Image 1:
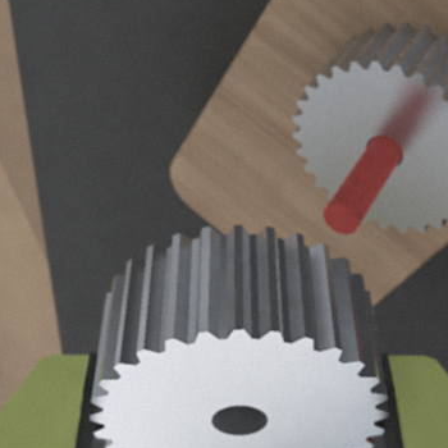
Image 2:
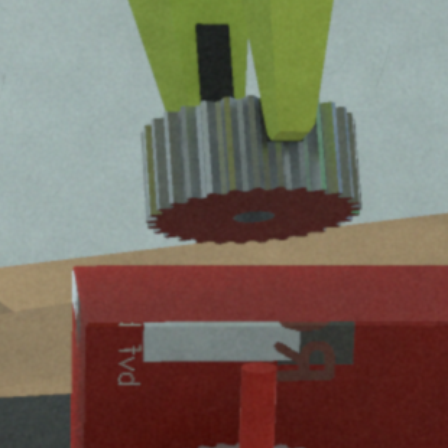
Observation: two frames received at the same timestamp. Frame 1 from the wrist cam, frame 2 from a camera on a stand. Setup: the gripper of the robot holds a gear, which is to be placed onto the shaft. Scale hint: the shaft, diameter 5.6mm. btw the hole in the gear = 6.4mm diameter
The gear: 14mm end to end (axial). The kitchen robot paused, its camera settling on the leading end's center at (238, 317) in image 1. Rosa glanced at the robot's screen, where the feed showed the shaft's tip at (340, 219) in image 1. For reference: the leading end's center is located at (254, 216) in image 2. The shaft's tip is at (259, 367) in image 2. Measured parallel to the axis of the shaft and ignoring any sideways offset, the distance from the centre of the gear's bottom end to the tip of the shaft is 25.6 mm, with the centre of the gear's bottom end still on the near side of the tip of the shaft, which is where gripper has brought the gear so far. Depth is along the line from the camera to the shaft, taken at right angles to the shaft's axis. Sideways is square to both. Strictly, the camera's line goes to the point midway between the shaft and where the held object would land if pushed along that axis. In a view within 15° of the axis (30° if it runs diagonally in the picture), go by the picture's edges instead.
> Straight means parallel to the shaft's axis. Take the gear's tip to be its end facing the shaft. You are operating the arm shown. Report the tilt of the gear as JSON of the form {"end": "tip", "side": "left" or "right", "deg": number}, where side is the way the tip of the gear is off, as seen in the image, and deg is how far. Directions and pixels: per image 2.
{"end": "tip", "side": "right", "deg": 6}

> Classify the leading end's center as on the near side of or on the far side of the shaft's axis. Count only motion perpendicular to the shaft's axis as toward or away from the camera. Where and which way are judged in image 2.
near side

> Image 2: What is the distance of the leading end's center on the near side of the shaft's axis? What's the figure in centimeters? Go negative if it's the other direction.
0.4

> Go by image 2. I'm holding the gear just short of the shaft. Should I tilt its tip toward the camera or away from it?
Away from the camera.

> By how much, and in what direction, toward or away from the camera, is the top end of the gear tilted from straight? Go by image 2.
29° away from the camera
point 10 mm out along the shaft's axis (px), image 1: (312, 262)
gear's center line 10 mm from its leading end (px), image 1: (239, 386)
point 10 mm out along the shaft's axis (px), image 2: (261, 307)
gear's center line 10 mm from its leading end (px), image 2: (249, 154)
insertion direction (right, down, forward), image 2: [-0.03, 0.96, 0.28]
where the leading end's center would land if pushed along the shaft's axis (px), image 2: (248, 374)
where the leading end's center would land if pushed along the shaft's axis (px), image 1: (321, 198)
